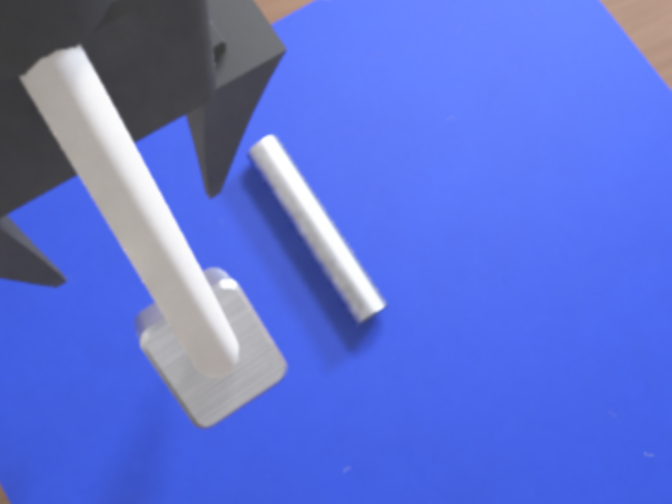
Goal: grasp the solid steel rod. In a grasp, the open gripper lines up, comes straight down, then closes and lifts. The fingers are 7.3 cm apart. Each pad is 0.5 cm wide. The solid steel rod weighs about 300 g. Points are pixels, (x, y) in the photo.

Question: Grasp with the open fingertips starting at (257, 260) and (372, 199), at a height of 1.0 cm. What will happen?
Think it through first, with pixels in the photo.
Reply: Way in: clear.
The fingers overlap it by 1.1 cm from their tips.
Width at the pads: 2.0 cm
Once gripped, the pads press on it head-on.
Weight: about 300 g
Center of mass: (315, 229), 0.0 cm horizontally from the middle of where it's gripped
The pads can hold that.
Answer: It's held firmly, and lifts cleanly.
